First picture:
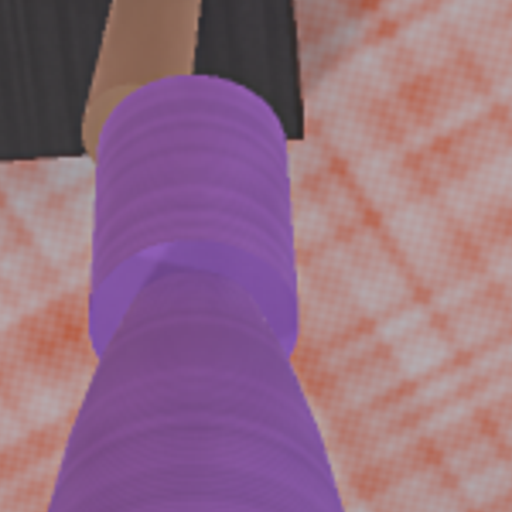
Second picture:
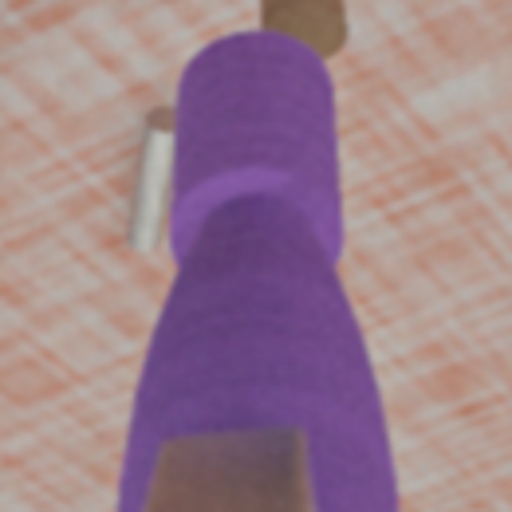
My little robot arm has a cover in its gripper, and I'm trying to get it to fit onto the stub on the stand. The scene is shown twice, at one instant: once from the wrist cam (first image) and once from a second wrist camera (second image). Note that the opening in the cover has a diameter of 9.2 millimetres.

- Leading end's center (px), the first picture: [192, 152]
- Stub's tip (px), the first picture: [133, 132]
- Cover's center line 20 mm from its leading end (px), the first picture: [193, 308]
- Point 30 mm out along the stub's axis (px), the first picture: [105, 282]
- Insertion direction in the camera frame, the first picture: [0.06, -0.31, 0.95]
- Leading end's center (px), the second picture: [255, 95]
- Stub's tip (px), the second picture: [305, 35]
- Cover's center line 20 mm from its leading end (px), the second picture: [256, 225]
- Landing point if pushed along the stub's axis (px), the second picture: [252, 44]
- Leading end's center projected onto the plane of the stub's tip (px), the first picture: [195, 123]

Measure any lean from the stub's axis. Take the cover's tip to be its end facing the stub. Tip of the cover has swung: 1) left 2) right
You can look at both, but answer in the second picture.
2

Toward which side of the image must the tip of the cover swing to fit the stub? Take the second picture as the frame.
Left

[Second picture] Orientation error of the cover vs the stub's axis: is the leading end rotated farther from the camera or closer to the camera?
Farther

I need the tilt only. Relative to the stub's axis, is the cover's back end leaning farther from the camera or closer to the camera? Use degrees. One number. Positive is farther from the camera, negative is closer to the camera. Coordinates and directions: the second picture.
-13

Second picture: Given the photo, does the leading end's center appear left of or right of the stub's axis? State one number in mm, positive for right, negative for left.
-5.2

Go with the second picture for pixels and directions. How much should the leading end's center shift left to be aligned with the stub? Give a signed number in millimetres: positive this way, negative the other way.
-5.2
